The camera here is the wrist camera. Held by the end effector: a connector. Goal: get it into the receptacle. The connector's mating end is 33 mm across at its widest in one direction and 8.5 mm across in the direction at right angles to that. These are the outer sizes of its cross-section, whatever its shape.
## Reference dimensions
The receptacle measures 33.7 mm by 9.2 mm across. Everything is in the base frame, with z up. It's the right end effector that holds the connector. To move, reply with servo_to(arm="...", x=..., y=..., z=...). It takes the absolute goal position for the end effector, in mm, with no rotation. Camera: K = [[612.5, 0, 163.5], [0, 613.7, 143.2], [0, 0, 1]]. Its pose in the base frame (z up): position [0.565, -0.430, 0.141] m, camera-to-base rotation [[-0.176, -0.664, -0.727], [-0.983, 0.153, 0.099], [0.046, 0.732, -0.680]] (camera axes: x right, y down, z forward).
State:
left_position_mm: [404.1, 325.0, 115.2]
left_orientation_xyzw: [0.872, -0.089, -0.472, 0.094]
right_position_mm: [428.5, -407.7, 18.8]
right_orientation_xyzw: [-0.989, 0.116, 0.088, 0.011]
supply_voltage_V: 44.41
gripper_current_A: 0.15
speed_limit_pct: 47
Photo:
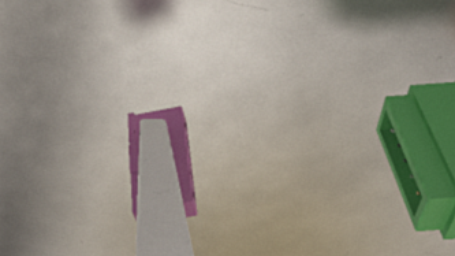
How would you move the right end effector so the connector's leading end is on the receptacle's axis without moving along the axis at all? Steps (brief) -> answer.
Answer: Now at [428.5, -407.7, 18.8]
Move by [-3.4, 0.4, 3.7]
x: 428.5 - 3.4 = 425.1
y: -407.7 + 0.4 = -407.3
z: 18.8 + 3.7 = 22.5
Final answer: servo_to(arm="right", x=425.1, y=-407.3, z=22.5)

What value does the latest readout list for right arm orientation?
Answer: [-0.989, 0.116, 0.088, 0.011]

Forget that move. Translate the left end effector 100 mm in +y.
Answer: servo_to(arm="left", x=404.1, y=425.0, z=115.2)
